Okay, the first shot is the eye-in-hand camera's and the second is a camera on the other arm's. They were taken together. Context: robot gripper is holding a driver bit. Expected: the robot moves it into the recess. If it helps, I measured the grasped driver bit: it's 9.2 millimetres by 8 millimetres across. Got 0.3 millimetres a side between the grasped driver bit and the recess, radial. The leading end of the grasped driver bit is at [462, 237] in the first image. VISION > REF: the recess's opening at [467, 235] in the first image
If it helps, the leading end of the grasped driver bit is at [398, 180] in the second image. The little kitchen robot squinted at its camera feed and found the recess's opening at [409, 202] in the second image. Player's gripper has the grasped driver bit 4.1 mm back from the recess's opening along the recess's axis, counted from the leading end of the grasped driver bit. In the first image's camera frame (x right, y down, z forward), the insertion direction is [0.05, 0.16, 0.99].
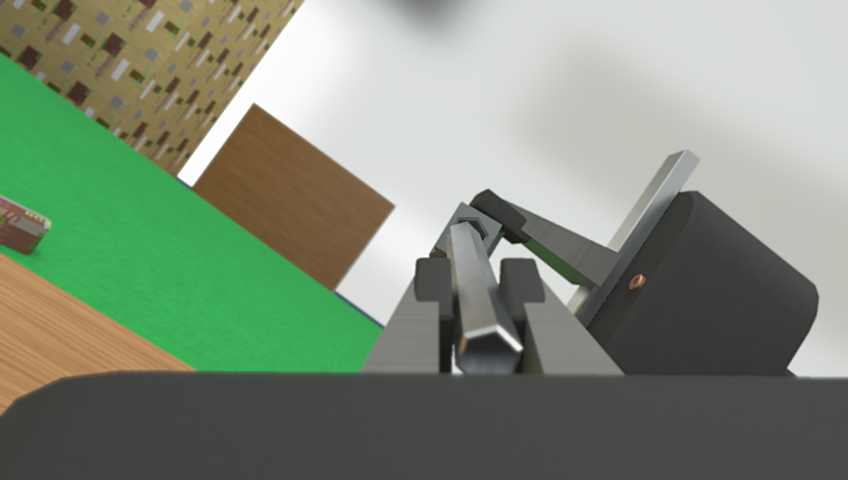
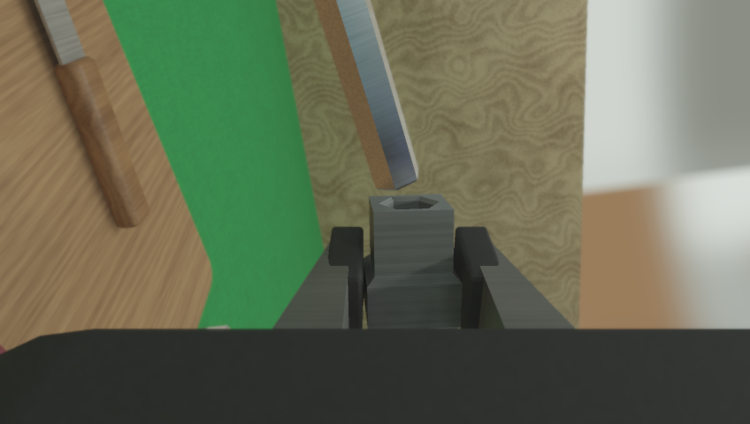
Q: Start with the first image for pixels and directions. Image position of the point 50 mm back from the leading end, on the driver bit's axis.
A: [473, 288]
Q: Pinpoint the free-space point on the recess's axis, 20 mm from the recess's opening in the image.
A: [470, 220]
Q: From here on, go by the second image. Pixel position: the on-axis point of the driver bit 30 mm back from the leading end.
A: [349, 21]
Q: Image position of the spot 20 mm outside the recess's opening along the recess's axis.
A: [409, 95]
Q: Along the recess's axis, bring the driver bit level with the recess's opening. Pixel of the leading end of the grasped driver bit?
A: [398, 202]
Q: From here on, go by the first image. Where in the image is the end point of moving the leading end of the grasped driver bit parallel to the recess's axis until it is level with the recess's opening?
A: [462, 240]
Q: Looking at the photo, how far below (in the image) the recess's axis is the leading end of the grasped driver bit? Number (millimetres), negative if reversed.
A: 1.4
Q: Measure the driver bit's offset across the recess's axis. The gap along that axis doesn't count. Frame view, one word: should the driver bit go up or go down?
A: up
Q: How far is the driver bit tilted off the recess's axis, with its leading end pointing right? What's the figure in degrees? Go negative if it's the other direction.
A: -1
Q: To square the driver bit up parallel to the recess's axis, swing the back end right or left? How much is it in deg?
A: Left, 1°
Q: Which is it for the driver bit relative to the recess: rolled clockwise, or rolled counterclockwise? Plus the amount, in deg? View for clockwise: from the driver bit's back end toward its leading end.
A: Counterclockwise, 17°
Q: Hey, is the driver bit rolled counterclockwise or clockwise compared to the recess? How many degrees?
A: Counterclockwise, 17°
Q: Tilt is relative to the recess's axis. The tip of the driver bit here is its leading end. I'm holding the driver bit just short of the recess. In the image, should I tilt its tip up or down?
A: Down
